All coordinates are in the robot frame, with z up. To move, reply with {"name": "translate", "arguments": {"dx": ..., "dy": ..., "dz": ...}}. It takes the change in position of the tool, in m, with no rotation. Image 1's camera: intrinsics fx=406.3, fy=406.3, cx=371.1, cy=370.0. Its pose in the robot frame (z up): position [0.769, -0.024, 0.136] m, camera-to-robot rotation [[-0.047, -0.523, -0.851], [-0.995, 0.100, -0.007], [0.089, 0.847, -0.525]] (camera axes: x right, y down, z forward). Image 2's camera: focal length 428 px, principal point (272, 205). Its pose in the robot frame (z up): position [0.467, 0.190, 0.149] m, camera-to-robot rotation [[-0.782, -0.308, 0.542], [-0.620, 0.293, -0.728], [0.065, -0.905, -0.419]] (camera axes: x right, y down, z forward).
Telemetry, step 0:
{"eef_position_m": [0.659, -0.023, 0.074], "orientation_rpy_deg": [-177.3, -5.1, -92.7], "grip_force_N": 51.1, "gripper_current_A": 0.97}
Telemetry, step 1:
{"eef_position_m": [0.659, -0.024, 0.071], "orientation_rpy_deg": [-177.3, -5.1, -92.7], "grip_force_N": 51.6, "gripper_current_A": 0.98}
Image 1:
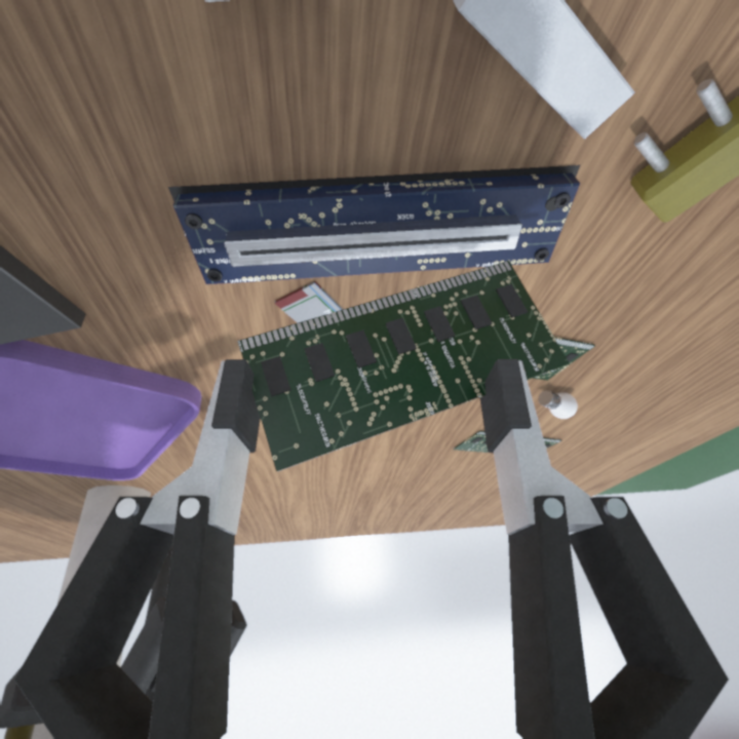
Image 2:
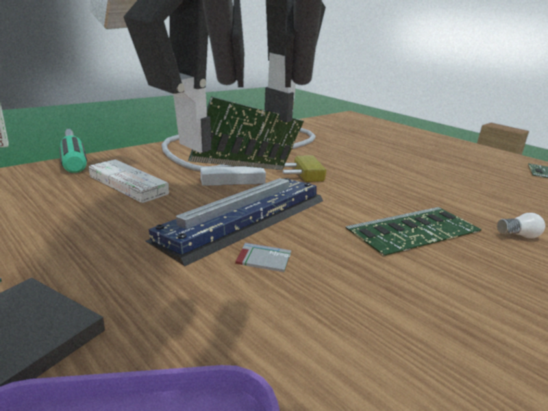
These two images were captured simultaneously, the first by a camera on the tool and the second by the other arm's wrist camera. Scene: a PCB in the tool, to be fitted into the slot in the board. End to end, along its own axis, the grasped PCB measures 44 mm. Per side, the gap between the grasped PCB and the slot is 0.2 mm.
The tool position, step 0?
[0.659, -0.023, 0.074]
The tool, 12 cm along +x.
{"name": "translate", "arguments": {"dx": 0.120, "dy": 0.000, "dz": 0.000}}
